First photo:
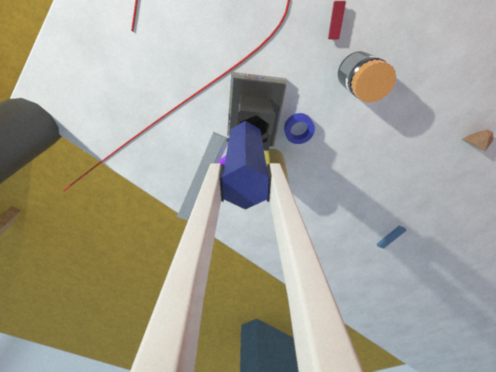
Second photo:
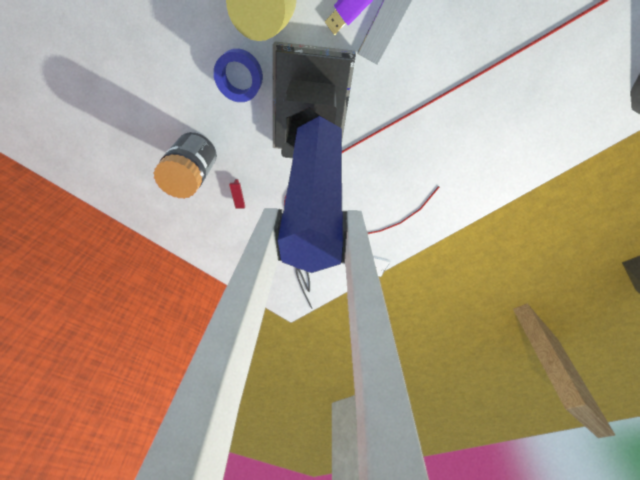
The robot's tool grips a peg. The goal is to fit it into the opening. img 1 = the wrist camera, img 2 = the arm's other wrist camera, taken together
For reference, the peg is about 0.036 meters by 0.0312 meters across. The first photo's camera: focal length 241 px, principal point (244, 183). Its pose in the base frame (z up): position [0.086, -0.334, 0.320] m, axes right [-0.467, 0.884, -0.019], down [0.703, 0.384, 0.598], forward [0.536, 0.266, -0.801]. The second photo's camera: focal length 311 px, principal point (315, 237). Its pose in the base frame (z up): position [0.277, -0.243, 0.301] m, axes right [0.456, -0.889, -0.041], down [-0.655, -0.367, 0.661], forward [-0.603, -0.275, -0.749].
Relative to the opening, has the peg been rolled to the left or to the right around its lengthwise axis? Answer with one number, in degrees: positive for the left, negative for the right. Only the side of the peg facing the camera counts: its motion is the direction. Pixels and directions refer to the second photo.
6
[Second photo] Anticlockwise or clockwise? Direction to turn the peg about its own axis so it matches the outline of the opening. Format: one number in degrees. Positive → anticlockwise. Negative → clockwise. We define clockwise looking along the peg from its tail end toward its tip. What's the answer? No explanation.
-6
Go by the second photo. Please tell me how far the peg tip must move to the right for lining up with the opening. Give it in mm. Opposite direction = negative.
-9.7
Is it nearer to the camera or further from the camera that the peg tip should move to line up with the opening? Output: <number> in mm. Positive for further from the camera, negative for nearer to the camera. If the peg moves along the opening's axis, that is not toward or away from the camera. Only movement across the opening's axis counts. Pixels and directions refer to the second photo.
1.9
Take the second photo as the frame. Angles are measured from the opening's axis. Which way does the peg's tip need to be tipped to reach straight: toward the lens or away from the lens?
Away from the lens, by 7°.
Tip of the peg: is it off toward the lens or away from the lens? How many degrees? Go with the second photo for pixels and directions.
Toward the lens, 7°
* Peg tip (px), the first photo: (245, 137)
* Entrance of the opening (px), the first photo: (254, 131)
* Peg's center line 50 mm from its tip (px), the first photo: (245, 156)
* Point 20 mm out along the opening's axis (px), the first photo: (254, 139)
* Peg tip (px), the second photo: (319, 139)
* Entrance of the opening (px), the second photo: (307, 133)
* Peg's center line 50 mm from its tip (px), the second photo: (316, 183)
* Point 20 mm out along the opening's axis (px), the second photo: (305, 144)
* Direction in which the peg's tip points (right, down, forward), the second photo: [0.05, -0.75, 0.66]
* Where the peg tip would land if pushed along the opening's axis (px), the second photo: (320, 132)
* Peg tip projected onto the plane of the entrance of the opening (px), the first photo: (245, 132)
